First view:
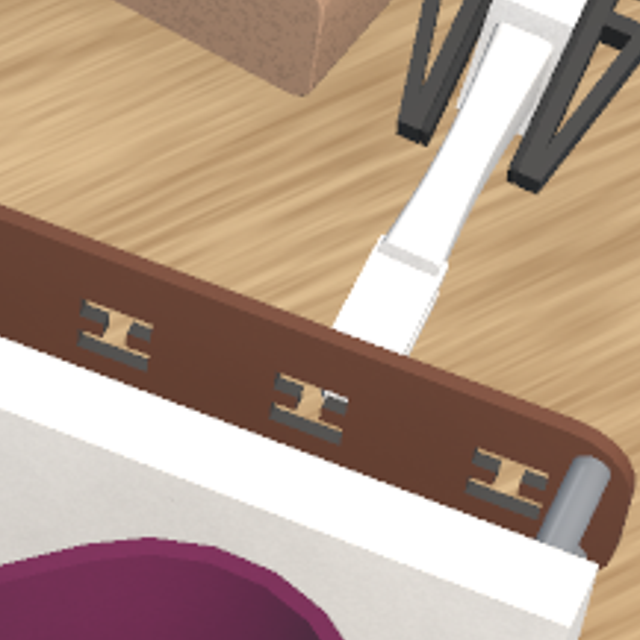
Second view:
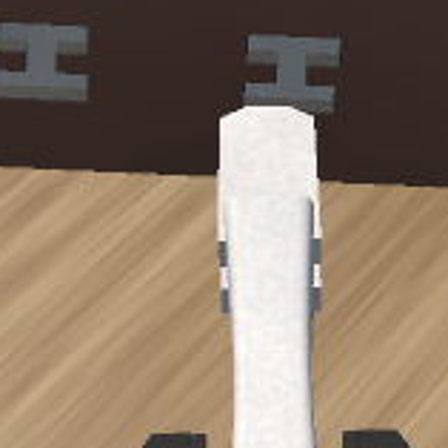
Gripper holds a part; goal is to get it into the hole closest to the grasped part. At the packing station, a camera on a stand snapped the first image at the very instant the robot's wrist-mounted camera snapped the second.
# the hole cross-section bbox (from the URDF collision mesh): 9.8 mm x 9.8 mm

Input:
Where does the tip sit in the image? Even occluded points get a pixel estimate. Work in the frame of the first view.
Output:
(342, 396)
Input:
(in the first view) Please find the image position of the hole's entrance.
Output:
(314, 396)
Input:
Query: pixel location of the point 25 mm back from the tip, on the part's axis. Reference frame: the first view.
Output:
(413, 260)
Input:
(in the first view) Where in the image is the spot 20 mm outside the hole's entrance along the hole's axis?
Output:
(373, 285)
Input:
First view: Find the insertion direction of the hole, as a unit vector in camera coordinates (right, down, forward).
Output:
[-0.42, 0.75, -0.51]
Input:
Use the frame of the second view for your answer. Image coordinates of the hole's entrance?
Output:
(292, 75)
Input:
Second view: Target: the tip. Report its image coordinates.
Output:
(266, 122)
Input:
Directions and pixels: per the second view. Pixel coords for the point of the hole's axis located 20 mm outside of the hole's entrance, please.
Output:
(297, 202)
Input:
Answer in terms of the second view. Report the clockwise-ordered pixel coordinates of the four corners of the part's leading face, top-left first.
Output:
(245, 106), (287, 105), (287, 138), (246, 139)
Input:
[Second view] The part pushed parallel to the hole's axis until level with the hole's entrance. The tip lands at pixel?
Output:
(266, 99)
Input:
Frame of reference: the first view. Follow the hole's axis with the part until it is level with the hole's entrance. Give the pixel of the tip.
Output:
(330, 419)
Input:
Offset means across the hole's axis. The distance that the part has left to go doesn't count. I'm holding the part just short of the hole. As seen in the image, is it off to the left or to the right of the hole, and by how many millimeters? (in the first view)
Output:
To the right, 3.1 mm
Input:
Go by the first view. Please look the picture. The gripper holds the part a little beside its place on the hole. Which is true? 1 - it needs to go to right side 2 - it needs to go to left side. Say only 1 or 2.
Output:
2
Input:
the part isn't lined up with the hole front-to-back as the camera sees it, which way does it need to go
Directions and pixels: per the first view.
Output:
forward, toward the camera
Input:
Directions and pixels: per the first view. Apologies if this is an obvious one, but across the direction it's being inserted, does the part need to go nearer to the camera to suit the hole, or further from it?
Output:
nearer
